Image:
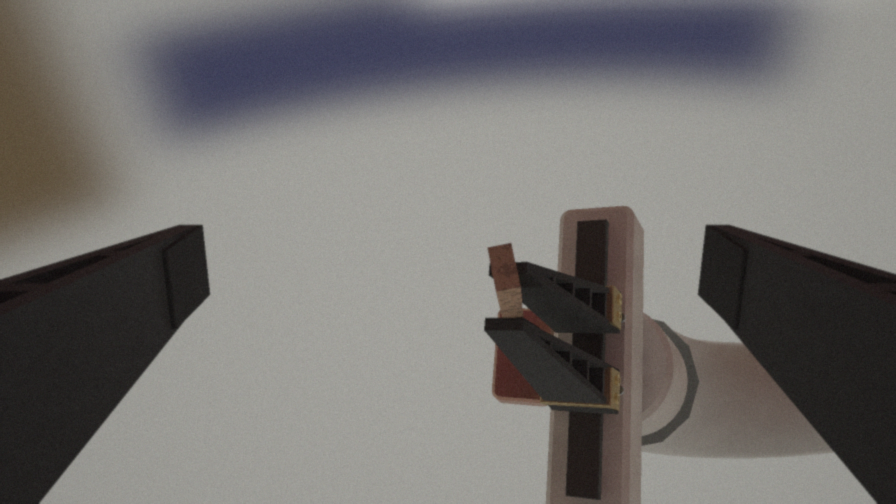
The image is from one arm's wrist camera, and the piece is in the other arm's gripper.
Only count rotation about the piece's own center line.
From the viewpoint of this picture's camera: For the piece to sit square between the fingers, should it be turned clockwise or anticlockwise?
clockwise
